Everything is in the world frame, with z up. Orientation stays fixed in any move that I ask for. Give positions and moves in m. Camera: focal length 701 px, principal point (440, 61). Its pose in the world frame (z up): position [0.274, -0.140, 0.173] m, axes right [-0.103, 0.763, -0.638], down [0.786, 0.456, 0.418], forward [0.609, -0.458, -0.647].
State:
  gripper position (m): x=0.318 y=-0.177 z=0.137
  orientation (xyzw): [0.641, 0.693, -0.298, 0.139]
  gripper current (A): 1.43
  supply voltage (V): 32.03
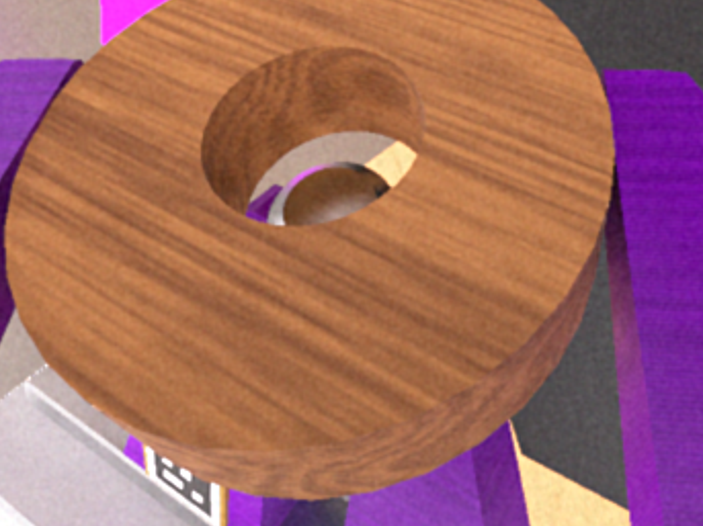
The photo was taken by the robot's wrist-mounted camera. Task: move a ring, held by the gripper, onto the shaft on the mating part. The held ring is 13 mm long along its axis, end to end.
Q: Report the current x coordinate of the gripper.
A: 0.318

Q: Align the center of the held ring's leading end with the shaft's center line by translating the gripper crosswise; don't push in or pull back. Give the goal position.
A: x=0.318 y=-0.180 z=0.137

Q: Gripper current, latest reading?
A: 1.43 A
